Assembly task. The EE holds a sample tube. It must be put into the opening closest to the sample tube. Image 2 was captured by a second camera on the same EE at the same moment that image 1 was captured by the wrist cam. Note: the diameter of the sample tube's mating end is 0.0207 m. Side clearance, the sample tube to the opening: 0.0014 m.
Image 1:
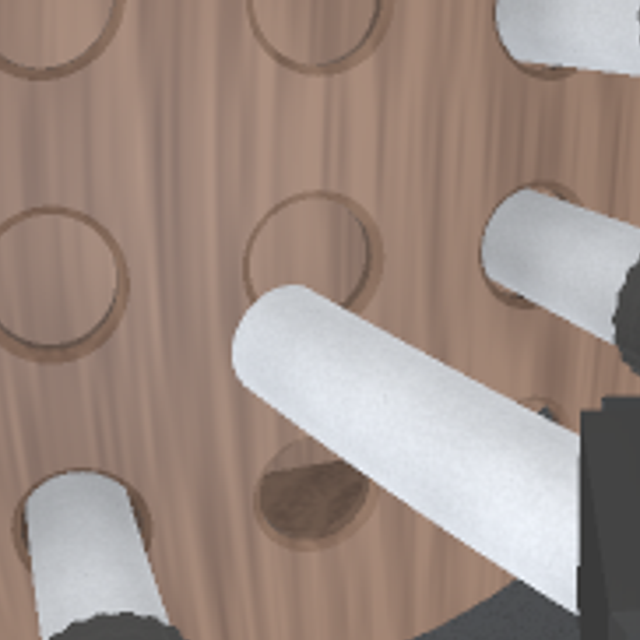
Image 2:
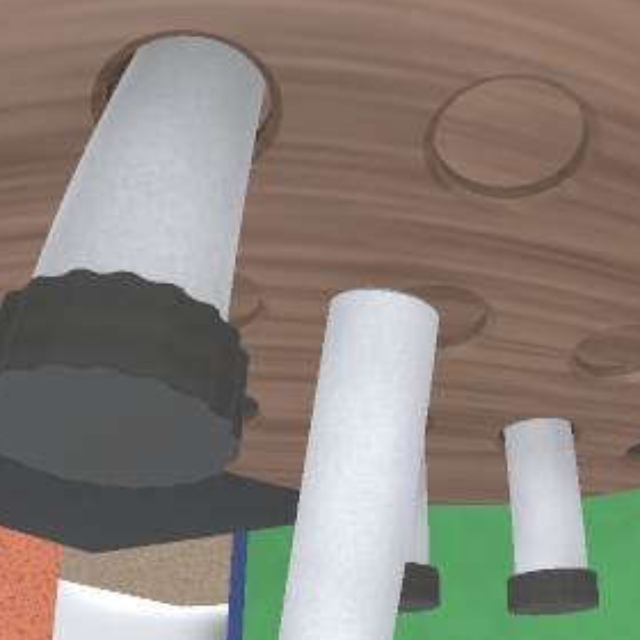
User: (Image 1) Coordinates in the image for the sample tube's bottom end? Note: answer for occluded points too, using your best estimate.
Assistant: (278, 338)
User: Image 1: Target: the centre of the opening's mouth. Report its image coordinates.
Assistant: (315, 265)
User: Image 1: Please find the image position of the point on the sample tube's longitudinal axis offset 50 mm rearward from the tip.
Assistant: (483, 467)
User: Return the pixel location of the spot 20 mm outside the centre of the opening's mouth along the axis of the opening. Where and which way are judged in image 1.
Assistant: (355, 297)
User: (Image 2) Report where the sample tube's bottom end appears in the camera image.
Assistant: (385, 307)
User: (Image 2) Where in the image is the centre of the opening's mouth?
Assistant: (433, 325)
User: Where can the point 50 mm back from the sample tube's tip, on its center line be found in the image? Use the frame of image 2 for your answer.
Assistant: (346, 569)
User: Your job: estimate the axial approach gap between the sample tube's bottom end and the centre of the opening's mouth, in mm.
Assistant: 3 mm
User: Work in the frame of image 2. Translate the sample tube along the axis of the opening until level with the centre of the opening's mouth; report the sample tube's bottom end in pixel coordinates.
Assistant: (384, 294)
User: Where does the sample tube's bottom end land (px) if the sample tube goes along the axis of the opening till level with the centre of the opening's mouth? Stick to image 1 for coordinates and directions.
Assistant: (273, 332)
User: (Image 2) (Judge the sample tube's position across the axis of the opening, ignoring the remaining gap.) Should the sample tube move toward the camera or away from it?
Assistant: away
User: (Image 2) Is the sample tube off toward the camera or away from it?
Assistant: toward
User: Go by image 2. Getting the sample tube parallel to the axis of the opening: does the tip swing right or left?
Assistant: Left
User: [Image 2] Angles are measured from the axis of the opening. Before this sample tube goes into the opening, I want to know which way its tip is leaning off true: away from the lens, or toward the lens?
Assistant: Toward the lens
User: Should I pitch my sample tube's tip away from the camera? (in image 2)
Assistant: Yes.
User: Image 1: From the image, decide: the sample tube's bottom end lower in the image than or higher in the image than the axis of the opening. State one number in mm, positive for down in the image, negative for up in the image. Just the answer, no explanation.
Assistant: 11
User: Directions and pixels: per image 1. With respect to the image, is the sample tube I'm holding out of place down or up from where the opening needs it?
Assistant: down
